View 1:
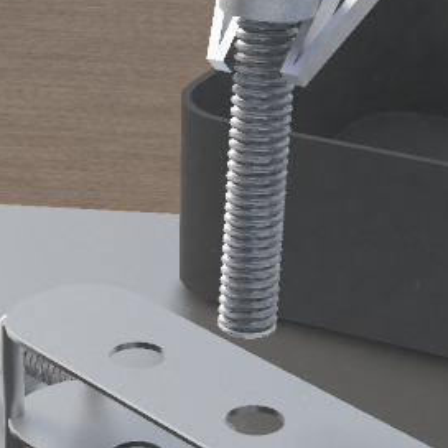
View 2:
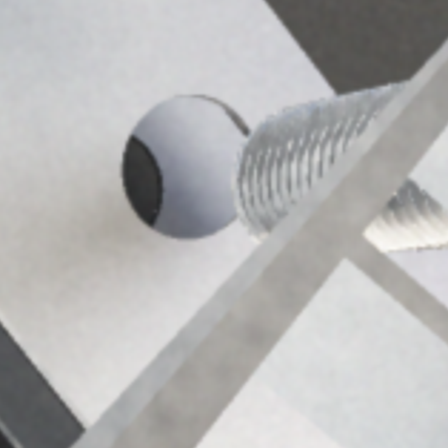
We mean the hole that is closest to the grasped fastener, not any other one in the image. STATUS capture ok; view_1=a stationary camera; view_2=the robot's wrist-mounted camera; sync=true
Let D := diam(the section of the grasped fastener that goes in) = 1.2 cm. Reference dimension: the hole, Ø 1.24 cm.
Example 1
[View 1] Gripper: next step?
Tilt the grasped fastener's tail end 3 degrees nearer to the camera, pivoting on its leading end. Shift the grasped fastener 2.2 mm to the right and 2.9 mm nearer to the camera. Then guide it straight in.
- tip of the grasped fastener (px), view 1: (246, 326)
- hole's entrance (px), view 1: (254, 420)
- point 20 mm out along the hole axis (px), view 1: (257, 332)
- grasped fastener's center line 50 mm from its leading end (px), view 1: (263, 86)
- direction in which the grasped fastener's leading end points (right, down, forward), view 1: [-0.06, 0.91, 0.42]
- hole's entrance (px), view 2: (191, 166)
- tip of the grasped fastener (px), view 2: (299, 180)
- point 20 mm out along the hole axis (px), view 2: (278, 141)
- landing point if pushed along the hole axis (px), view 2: (212, 202)
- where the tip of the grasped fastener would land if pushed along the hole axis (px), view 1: (244, 412)

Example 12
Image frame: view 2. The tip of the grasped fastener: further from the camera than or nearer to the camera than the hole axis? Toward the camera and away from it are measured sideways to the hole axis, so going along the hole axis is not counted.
further

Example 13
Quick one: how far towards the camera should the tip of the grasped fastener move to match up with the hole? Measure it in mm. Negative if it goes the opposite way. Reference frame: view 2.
1.2
